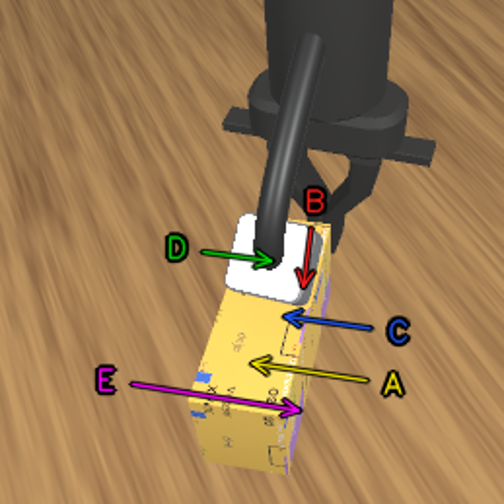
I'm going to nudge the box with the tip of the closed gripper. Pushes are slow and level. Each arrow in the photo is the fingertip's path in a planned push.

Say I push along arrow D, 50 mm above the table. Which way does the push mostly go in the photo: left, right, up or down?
right

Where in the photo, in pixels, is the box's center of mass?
(269, 339)

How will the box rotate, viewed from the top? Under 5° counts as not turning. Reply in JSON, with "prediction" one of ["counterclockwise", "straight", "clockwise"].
{"prediction": "clockwise"}
